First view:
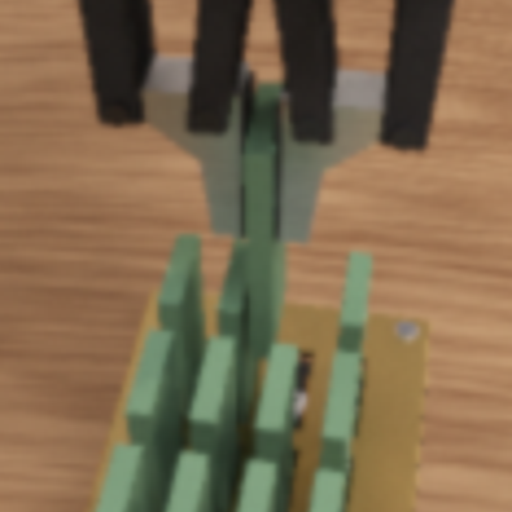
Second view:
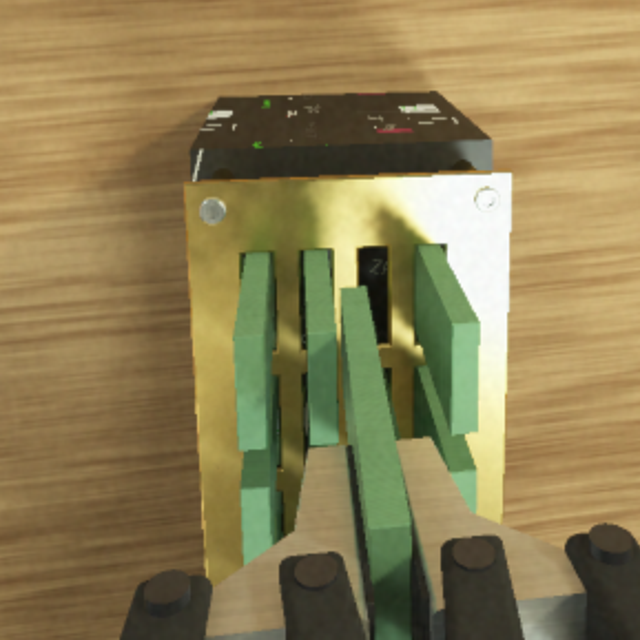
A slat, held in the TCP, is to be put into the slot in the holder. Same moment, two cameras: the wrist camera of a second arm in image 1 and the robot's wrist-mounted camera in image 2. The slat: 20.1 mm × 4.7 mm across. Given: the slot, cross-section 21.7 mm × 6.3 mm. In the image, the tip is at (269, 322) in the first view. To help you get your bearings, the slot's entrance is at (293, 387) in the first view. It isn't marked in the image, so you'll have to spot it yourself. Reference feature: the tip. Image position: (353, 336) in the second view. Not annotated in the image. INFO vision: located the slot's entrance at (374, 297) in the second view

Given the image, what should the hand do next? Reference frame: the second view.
Swing the slat's rear end 4 deg towards the camera, pivoting on its tip. Shift the slat 5.3 mm right and 2.3 mm away from the camera. Then slide it straight in.
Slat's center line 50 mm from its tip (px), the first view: (265, 137)
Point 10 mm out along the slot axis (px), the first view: (294, 357)
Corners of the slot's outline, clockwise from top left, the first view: (285, 349), (313, 352), (300, 428), (271, 425)
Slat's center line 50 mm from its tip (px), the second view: (386, 565)
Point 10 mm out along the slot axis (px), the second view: (379, 320)
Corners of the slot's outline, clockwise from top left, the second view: (358, 248), (388, 247), (389, 345), (359, 347)
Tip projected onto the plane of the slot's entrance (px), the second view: (346, 293)
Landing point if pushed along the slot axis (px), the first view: (268, 380)

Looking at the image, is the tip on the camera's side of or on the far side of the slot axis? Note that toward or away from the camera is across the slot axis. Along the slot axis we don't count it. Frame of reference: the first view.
Far side

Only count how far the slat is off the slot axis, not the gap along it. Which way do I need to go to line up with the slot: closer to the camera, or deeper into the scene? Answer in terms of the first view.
Closer to the camera.
